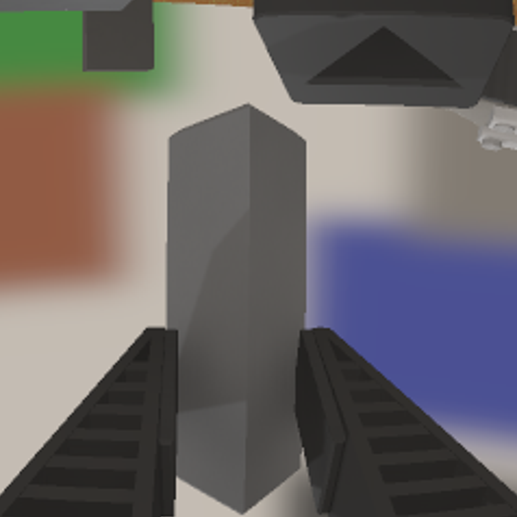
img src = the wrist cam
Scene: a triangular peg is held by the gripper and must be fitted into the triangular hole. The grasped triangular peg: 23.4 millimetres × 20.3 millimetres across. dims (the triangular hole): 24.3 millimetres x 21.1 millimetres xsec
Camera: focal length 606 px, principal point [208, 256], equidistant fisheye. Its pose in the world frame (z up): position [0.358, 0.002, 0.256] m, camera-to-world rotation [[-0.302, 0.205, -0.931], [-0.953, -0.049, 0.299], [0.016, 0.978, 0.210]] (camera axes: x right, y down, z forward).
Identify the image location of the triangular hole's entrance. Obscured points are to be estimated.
[384, 68]
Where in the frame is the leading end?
[241, 122]
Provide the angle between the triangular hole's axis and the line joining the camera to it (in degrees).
69 deg
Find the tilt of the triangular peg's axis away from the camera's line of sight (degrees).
76 deg
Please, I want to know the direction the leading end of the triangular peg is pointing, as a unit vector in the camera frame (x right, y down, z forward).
[0.01, -1.00, 0.03]
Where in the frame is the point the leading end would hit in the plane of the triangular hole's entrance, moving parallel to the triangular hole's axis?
[244, 66]
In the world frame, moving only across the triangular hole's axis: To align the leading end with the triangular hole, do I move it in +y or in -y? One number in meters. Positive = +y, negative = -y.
-0.0224
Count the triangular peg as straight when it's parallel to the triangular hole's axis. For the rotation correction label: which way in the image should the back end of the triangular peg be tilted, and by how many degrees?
Left, 3°
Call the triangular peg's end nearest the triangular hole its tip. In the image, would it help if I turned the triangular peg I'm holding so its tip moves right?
Yes
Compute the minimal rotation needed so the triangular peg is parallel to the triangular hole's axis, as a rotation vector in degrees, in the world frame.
[-2, 2, 1]
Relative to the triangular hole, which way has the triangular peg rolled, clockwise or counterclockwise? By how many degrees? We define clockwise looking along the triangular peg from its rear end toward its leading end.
Clockwise, 18 deg
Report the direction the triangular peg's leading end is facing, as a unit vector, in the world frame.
[-0.23, 0.04, -0.97]
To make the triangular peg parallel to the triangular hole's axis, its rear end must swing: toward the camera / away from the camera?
Toward
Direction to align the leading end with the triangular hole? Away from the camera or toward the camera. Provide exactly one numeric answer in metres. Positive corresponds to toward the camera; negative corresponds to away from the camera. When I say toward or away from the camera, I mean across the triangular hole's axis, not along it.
+0.0016
